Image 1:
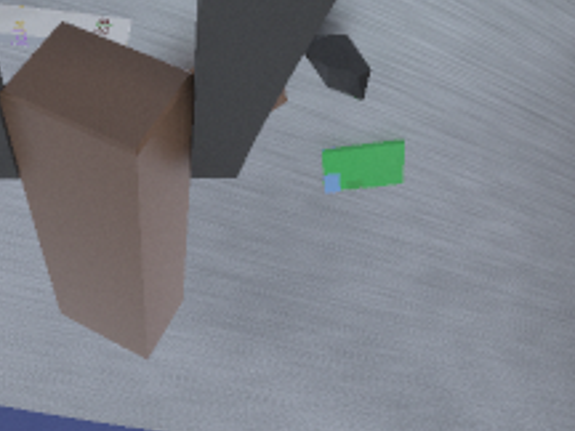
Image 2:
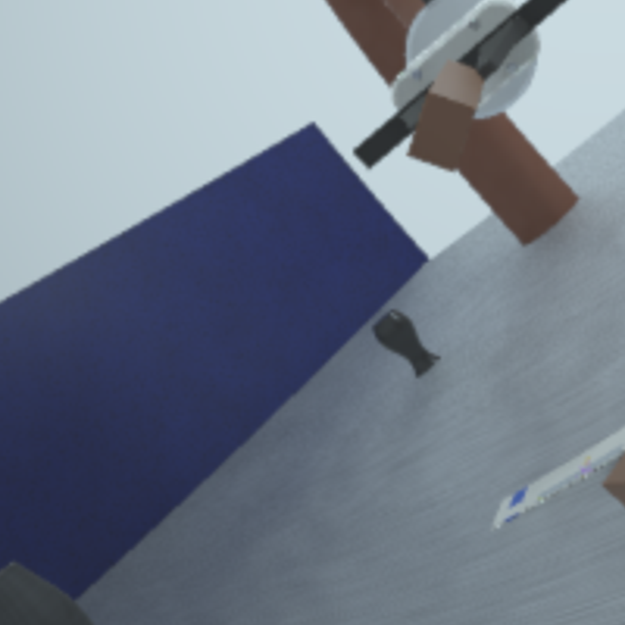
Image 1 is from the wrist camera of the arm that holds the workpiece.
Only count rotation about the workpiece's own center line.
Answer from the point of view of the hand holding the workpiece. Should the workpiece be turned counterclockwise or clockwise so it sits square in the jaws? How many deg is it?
Counterclockwise, 29°
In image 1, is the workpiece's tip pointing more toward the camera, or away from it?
Away
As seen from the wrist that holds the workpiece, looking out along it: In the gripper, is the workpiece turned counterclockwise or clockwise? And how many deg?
Clockwise, 29°
